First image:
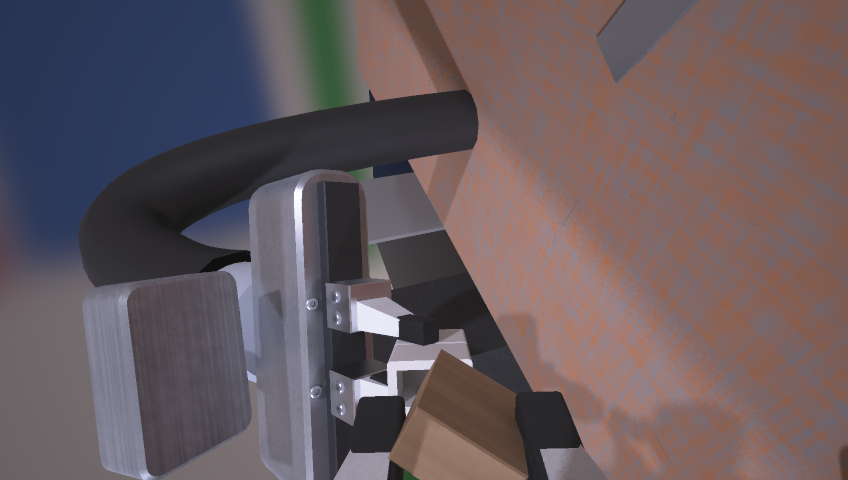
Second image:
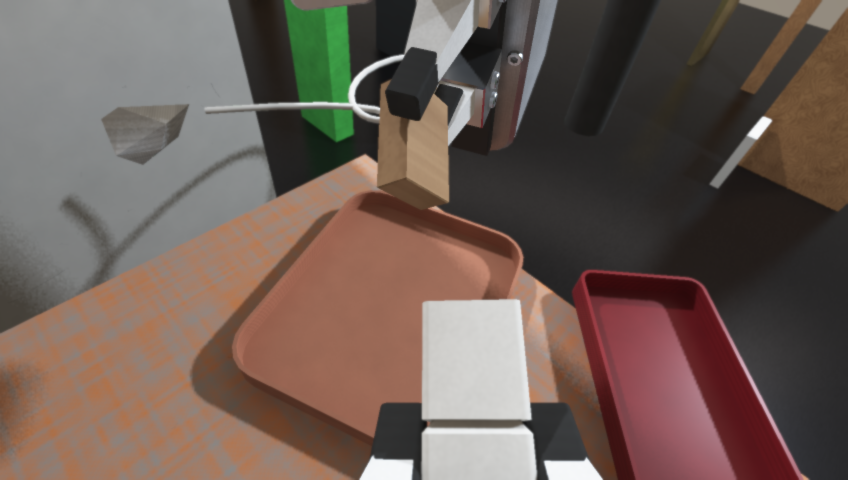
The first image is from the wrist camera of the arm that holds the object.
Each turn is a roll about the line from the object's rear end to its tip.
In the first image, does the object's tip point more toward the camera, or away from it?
Away

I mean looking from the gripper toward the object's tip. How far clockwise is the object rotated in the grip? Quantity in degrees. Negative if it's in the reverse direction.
31

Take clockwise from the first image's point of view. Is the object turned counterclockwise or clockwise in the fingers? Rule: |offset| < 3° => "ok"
Clockwise
